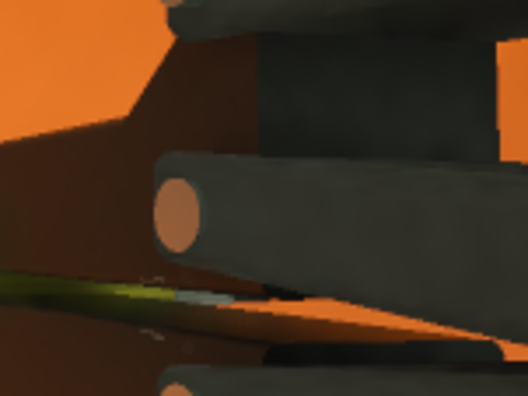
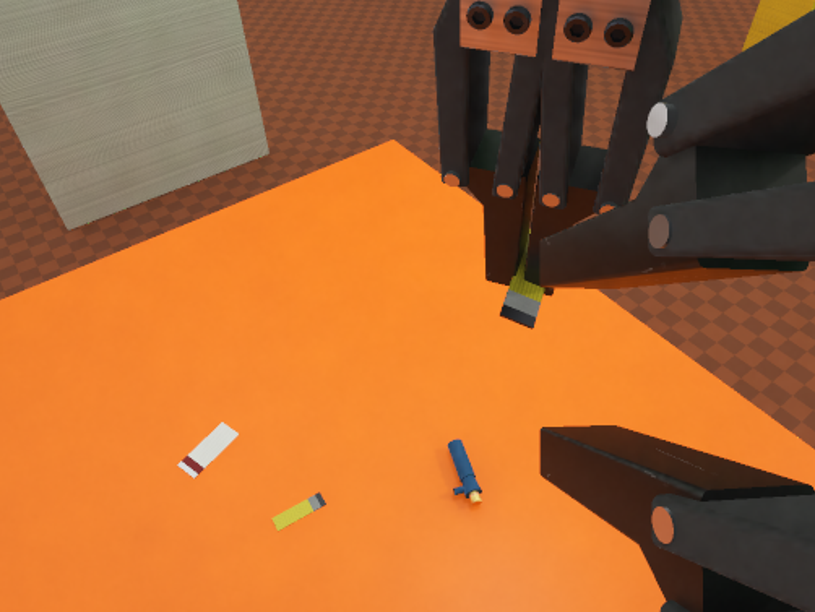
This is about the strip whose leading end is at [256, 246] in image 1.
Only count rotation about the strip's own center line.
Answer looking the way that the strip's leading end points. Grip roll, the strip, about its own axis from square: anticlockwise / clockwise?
Anticlockwise
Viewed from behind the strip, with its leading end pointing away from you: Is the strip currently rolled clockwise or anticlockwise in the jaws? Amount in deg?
Anticlockwise, 14°
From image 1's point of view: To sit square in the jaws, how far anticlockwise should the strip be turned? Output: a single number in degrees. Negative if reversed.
-14
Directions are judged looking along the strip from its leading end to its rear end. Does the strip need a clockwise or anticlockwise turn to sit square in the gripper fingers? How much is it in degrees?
Anticlockwise, 14°
